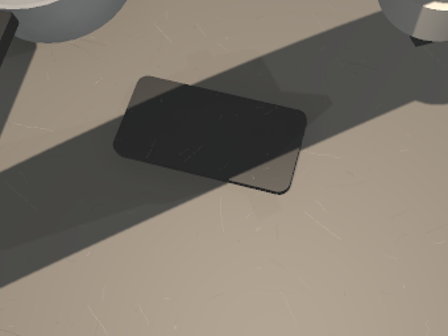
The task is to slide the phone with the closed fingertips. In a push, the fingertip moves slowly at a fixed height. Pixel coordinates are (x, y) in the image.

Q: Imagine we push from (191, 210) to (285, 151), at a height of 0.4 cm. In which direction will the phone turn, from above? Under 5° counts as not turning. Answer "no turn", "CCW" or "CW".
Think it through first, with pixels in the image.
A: In the image, it goes mostly right.
The center of mass is at (211, 133).
The push's line passes below the center of mass.
Pushing right, below the center of mass, turns it counterclockwise.
Answer: CCW
